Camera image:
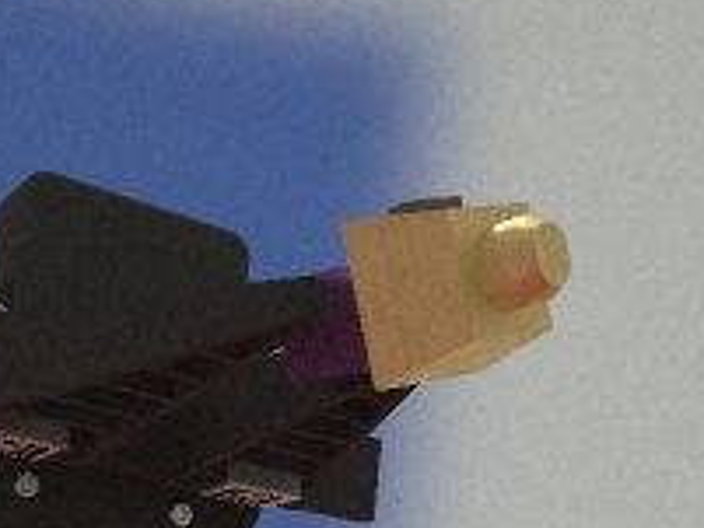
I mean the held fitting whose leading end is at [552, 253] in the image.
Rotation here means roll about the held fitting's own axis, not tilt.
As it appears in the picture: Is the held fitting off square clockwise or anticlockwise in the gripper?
anticlockwise
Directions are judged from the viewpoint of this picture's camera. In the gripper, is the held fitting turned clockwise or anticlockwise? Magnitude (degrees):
22° anticlockwise
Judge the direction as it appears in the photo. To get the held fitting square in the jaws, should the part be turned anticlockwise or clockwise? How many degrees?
22° clockwise
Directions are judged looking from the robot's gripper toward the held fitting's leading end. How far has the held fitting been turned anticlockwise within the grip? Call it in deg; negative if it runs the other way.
-22
